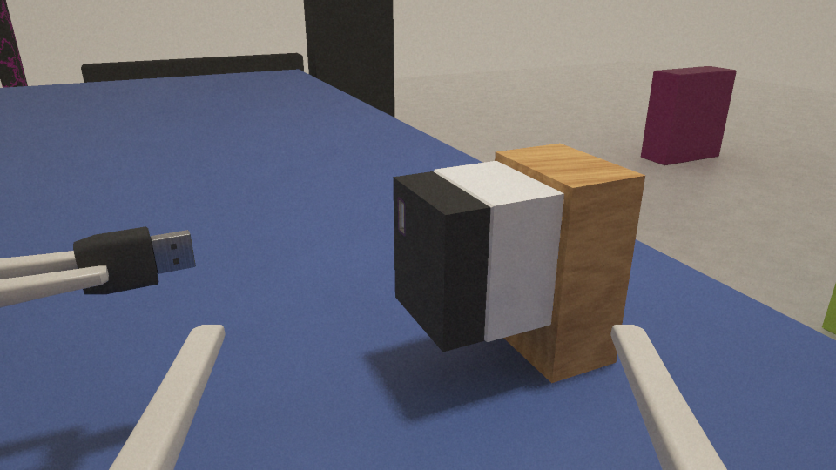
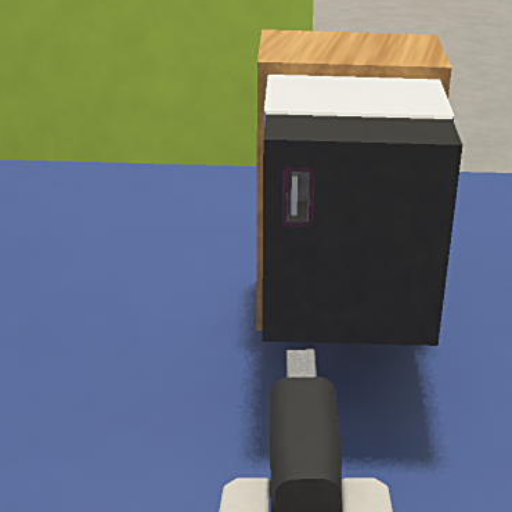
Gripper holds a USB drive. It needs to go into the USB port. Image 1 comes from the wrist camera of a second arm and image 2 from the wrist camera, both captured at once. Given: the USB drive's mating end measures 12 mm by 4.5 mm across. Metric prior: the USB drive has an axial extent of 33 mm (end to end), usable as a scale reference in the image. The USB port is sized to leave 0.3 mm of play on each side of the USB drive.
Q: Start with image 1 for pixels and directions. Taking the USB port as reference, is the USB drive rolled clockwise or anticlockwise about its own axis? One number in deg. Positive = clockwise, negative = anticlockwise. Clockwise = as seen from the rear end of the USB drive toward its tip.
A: -1.7
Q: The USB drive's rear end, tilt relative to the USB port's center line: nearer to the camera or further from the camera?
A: nearer
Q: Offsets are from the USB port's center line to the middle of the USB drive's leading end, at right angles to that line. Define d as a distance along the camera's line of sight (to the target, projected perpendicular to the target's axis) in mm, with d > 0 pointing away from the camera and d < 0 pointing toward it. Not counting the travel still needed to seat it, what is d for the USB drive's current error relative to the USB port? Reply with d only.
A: -1.5
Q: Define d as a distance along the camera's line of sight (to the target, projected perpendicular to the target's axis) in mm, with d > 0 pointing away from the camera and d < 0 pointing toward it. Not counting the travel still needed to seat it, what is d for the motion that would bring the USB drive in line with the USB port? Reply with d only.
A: 1.5
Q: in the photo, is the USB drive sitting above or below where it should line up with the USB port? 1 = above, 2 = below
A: 1
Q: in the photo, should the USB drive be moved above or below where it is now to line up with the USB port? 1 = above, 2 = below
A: 2
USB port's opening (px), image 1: (401, 216)
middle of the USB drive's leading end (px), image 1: (192, 248)
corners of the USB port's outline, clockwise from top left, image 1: (398, 199), (404, 203), (404, 234), (399, 229)
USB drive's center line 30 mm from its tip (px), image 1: (91, 266)
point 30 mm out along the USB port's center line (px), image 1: (326, 229)
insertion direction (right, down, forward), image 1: [0.91, -0.17, 0.38]
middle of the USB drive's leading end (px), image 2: (300, 380)
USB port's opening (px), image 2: (298, 197)
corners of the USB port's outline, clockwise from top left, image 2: (287, 171), (310, 172), (308, 222), (286, 221)
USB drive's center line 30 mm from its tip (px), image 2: (306, 508)
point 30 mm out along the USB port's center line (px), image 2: (297, 257)
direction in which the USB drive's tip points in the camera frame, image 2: [-0.03, -0.53, 0.85]
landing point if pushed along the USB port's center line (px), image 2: (302, 190)
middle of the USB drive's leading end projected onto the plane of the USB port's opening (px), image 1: (402, 213)
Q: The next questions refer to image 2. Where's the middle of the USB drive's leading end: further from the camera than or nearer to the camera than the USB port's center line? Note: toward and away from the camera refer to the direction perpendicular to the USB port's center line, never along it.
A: nearer
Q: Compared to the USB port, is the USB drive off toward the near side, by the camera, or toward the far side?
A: Toward the near side, 1.7 mm.
